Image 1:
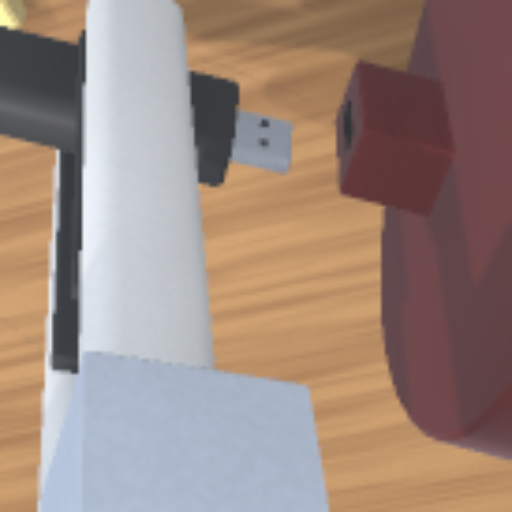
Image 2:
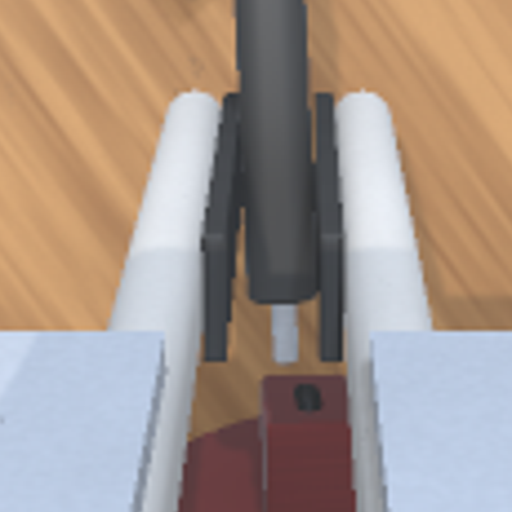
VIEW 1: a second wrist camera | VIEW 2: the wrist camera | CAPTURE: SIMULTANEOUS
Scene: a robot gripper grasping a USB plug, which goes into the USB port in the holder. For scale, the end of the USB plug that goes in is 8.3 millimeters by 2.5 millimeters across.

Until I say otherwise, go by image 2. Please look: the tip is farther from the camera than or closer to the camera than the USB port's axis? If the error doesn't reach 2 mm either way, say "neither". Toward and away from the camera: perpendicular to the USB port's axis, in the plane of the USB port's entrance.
closer
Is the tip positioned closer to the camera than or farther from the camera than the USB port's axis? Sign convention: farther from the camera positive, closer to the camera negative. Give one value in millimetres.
-4
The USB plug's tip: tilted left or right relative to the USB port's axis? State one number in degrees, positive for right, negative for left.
2
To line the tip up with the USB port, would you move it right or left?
right
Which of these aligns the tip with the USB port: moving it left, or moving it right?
right
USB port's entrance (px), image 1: (348, 124)
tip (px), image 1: (289, 148)
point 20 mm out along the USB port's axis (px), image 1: (183, 82)
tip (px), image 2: (286, 352)
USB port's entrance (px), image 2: (307, 397)
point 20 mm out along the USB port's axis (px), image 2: (306, 215)
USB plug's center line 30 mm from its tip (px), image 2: (273, 71)
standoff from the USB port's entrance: 6 mm
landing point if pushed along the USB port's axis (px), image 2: (286, 411)
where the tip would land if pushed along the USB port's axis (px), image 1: (343, 161)
